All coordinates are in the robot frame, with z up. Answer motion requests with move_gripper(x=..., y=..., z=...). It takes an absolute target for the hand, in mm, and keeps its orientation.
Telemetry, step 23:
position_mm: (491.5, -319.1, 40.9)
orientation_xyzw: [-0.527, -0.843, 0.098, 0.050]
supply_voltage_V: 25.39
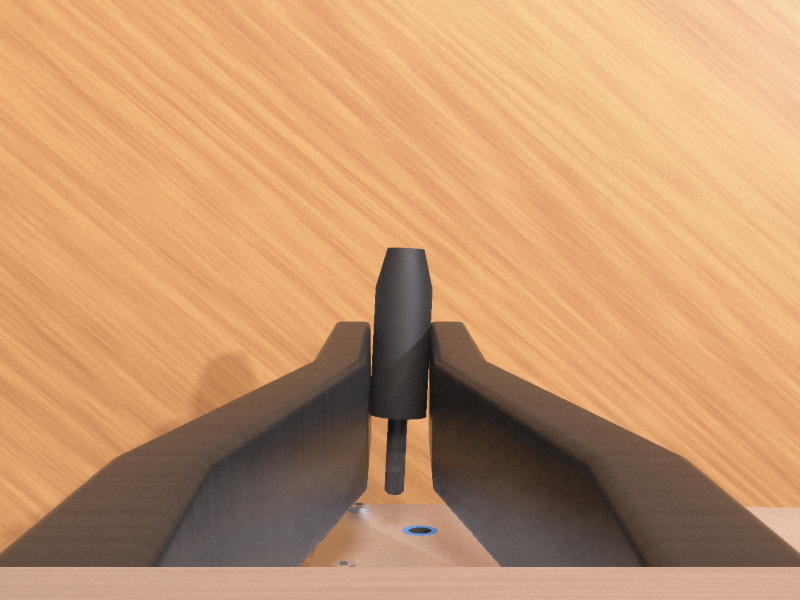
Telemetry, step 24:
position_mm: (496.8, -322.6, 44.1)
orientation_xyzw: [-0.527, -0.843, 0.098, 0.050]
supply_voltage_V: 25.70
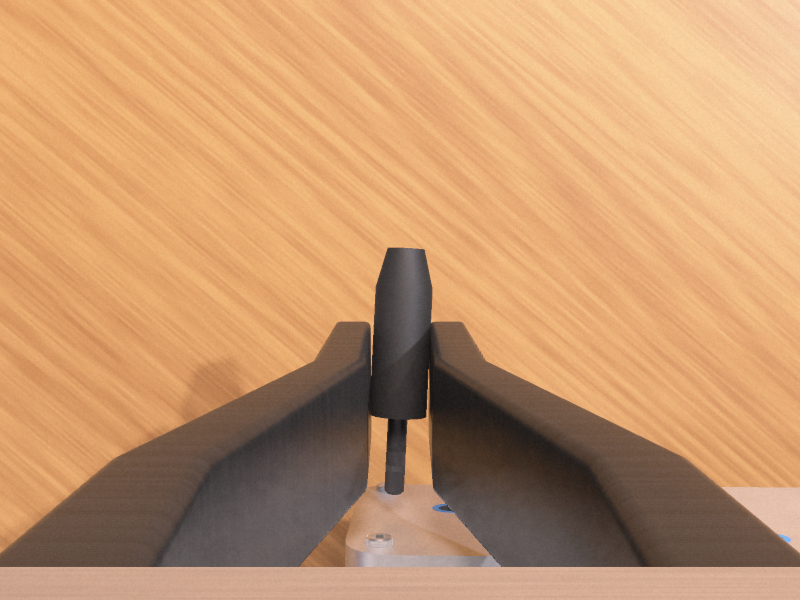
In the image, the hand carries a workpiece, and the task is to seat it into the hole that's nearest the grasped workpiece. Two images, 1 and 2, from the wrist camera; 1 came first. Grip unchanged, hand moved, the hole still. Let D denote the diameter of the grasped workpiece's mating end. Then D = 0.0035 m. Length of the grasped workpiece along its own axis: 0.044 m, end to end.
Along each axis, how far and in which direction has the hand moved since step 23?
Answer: (5.3, -3.5, 3.2)
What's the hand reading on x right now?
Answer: 496.8
